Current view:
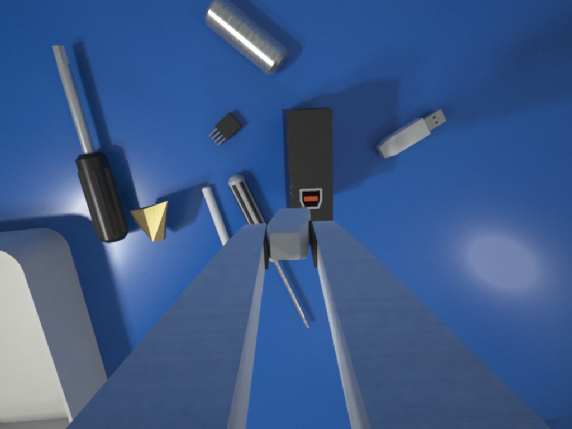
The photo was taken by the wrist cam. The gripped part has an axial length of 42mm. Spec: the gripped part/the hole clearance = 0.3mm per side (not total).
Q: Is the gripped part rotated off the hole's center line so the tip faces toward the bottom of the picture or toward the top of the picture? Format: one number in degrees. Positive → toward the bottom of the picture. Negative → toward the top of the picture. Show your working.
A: Tip at (297, 216)
30 mm back along its center line: (289, 235)
If it were straight, that would be at (300, 241)
The difference has a component of 6.2 px toward the top of the picture
At about 3.13 px/mm, that's 6.2 / 3.13 = 2.0 mm
Its rear end leans asin(2.0 / 30) = 4° that way, so its tip points toward the bottom of the picture
Answer: 4

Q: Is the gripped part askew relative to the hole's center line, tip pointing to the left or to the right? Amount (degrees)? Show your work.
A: Tip at (297, 216)
30 mm back along its center line: (289, 235)
If it were straight, that would be at (300, 241)
The difference has a component of 10.9 px to the left
At about 3.3 px/mm, that's 10.9 / 3.3 = 3.3 mm
Its rear end leans asin(3.3 / 30) = 6° that way, so its tip points to the right
Answer: 6° right

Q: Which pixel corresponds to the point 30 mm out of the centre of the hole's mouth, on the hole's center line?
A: (316, 214)

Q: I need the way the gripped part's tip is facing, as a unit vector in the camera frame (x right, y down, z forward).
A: [0.12, -0.18, 0.98]
